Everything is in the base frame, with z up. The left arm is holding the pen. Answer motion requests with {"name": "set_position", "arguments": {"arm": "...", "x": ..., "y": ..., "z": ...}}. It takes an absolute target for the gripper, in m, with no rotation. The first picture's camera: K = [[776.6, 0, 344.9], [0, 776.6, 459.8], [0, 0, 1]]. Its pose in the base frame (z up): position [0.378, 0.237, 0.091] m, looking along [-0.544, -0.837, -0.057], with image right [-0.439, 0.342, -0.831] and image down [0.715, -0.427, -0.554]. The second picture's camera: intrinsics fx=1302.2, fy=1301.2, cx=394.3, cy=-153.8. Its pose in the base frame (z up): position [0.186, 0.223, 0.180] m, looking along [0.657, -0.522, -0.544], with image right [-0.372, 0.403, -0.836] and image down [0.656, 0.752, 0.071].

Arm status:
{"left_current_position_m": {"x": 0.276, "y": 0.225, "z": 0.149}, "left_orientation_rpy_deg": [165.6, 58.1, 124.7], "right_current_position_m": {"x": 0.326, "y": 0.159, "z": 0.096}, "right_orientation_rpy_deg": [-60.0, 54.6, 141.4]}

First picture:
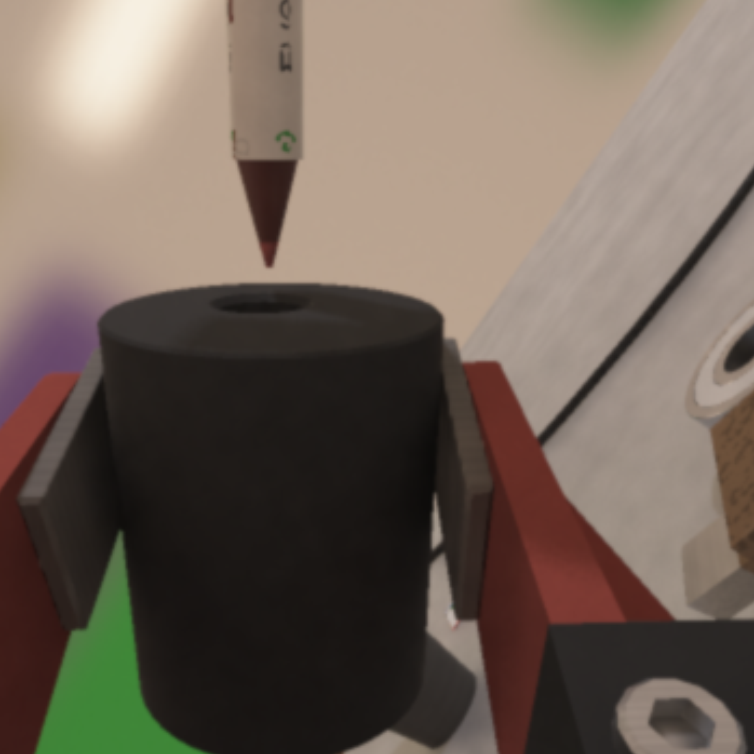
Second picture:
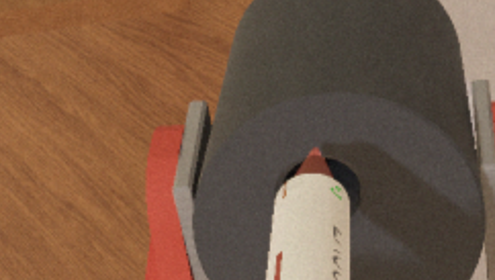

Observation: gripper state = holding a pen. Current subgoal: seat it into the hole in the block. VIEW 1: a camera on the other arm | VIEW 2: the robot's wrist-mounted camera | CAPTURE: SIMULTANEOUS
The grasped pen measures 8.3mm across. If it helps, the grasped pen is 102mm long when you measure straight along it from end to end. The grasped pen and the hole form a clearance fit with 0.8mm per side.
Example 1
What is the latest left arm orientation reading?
[165.6, 58.1, 124.7]
